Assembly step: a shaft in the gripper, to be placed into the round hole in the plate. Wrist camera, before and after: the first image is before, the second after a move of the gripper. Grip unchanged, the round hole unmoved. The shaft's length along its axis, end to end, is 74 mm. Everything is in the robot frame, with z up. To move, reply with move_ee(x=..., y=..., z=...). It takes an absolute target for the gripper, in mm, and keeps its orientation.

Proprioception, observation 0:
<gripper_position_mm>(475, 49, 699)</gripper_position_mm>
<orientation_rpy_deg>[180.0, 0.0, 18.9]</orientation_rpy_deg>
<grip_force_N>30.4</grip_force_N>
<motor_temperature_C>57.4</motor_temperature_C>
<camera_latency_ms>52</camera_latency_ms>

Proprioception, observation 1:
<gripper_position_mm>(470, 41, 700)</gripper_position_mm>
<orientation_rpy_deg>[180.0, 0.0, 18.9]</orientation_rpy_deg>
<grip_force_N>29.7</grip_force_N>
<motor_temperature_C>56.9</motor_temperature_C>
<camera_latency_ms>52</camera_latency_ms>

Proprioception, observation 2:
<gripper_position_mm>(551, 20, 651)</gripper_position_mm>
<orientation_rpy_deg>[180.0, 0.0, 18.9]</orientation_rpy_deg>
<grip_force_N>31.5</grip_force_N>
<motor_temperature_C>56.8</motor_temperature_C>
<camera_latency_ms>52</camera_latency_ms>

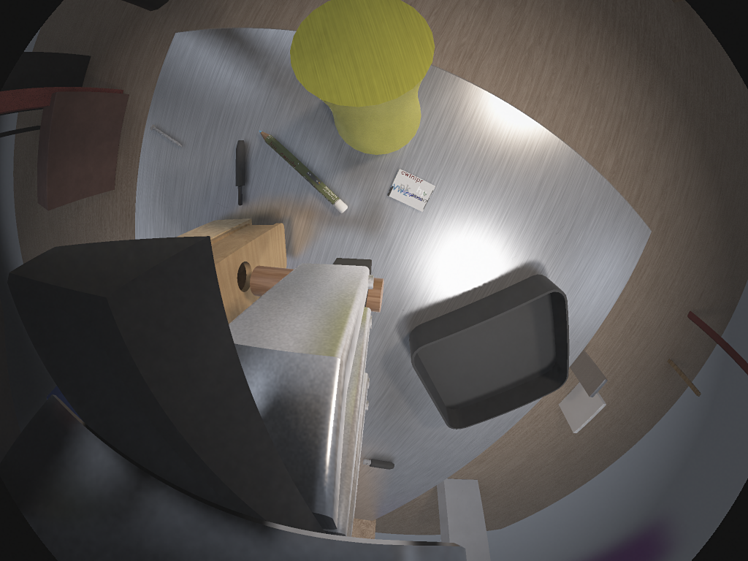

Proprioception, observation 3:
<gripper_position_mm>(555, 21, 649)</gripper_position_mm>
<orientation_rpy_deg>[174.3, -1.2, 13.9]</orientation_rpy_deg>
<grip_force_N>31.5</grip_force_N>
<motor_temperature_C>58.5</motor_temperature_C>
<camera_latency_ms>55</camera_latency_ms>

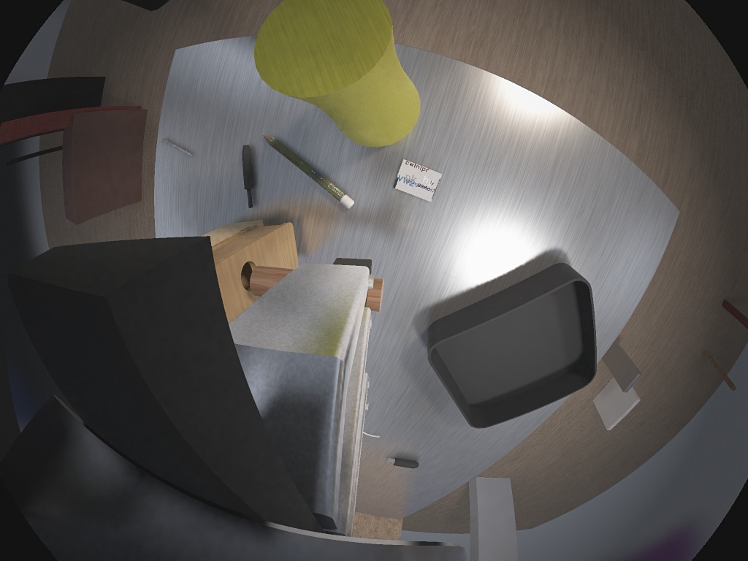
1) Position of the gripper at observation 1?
(470, 41, 700)
